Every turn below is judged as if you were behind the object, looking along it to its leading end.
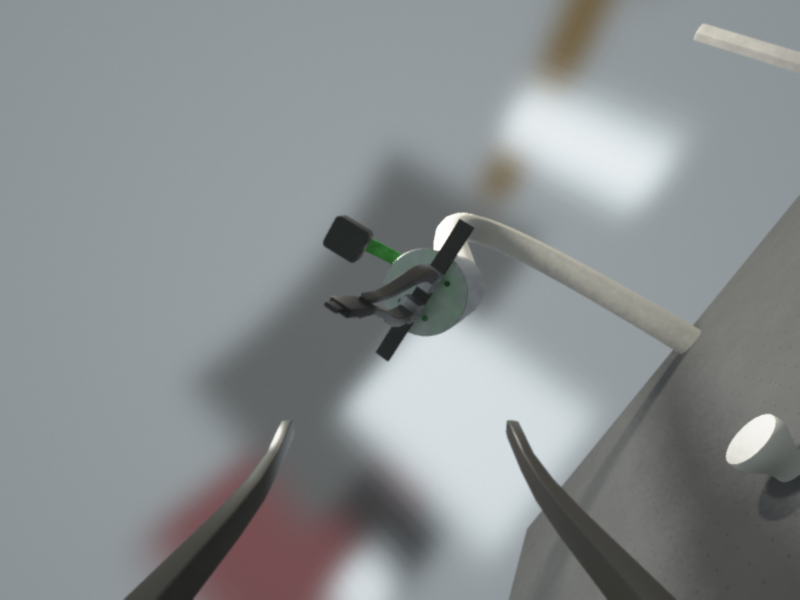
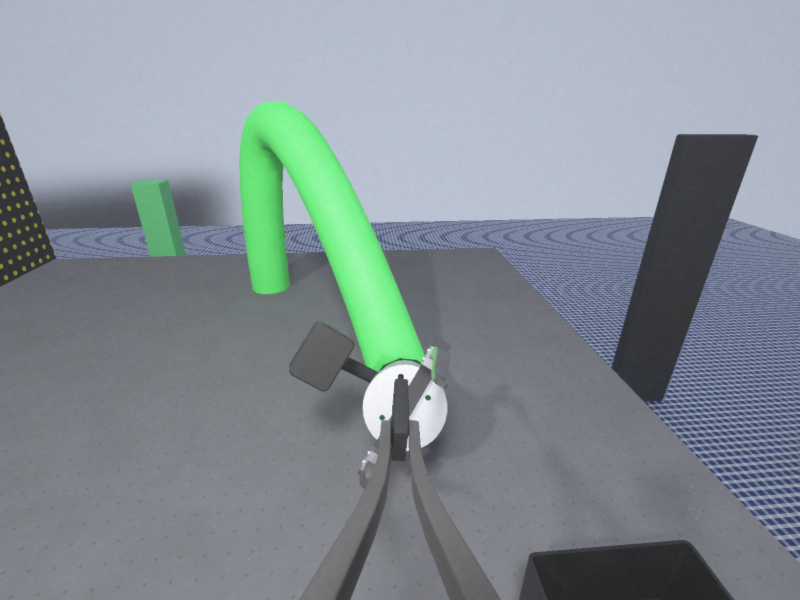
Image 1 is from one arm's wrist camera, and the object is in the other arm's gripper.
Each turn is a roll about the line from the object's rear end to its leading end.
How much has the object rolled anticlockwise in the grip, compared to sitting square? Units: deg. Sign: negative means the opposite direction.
-4
